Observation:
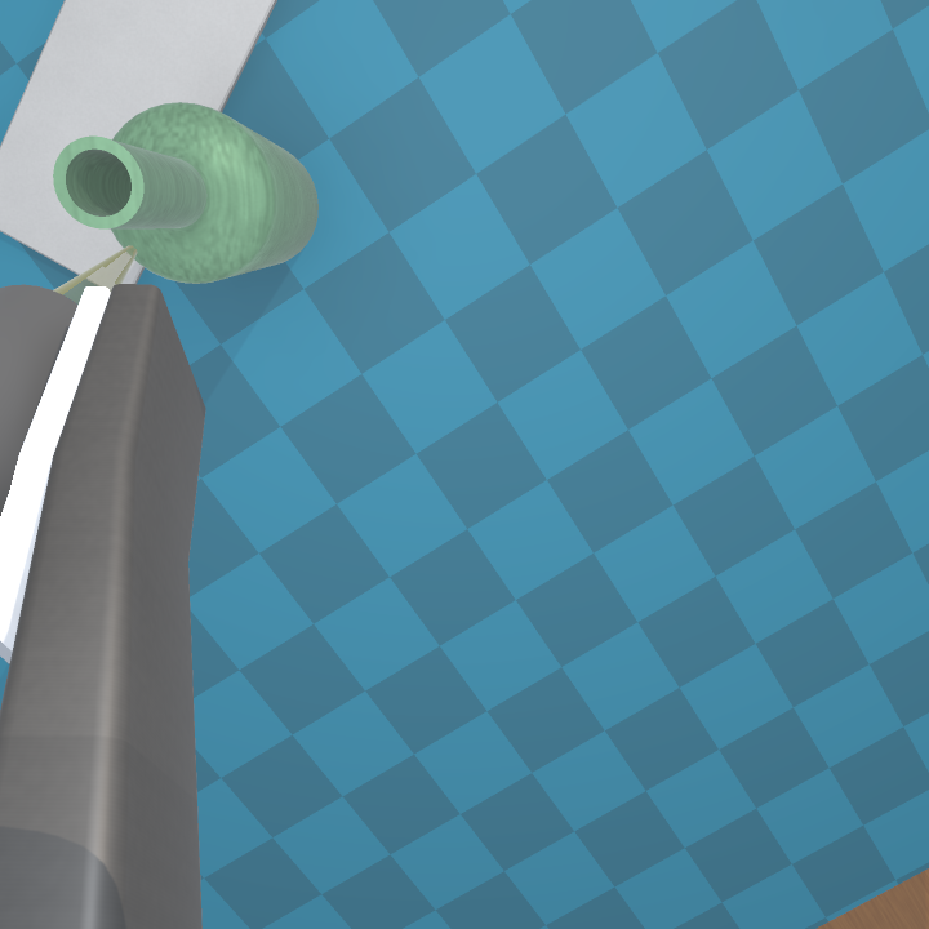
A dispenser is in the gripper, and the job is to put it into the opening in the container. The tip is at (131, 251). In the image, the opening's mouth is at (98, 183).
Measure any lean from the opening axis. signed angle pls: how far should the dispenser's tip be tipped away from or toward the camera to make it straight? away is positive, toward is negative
-3.3°

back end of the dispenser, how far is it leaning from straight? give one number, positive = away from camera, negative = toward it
-3.3°

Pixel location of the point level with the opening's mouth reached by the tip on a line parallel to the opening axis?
(149, 249)

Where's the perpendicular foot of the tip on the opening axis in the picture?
(75, 180)

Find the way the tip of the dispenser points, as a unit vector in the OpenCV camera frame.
[-0.10, -0.48, 0.87]

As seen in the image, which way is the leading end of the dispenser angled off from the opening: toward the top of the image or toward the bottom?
top

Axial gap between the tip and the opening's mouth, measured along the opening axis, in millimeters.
8.9 mm

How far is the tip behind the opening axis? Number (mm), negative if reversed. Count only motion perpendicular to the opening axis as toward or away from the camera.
-6.9

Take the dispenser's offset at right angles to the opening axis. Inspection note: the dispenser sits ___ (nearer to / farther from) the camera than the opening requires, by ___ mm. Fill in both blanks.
Nearer to, 6.9 mm

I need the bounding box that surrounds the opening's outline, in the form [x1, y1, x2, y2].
[65, 149, 131, 216]
